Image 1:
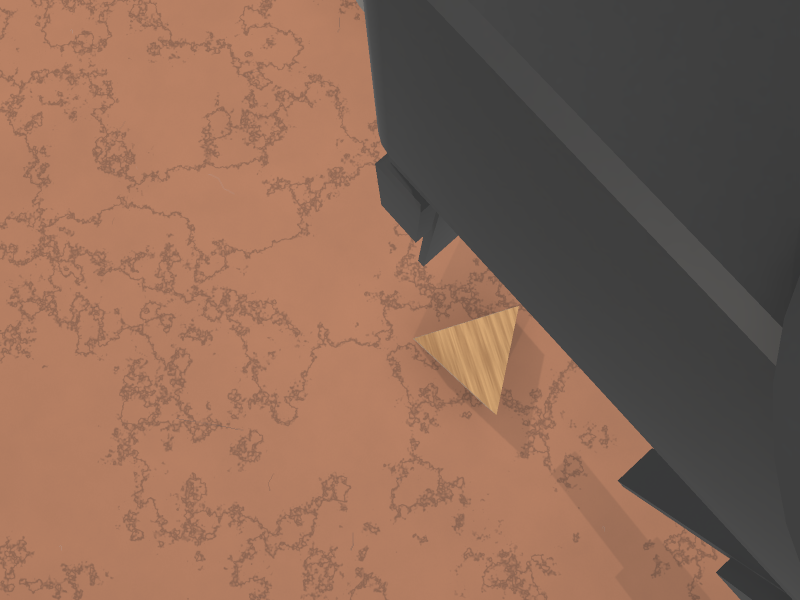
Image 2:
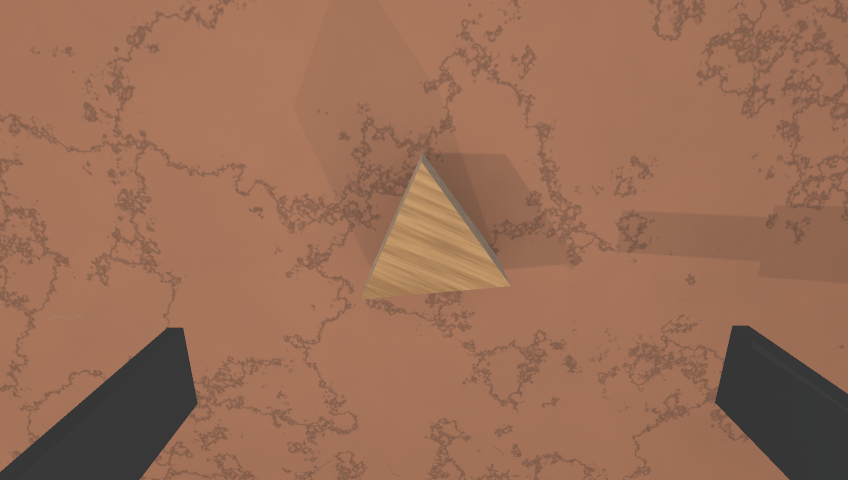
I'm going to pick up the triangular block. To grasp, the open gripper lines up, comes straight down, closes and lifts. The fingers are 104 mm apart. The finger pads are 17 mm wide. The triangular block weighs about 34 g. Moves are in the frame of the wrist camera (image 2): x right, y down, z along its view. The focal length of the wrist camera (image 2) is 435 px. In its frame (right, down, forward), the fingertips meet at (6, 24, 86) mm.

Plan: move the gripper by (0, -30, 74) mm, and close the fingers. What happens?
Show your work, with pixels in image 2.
Open fingertips: (299, 226) and (582, 225)
Their height above the table: 44 mm
Way in: clear.
Between the pads: nothing. They close 9 mm short of it.
Answer: The fingers miss it, and close on air.

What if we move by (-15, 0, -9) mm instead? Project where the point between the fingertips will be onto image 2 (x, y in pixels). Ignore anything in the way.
(373, 377)

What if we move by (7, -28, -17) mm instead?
(510, 217)
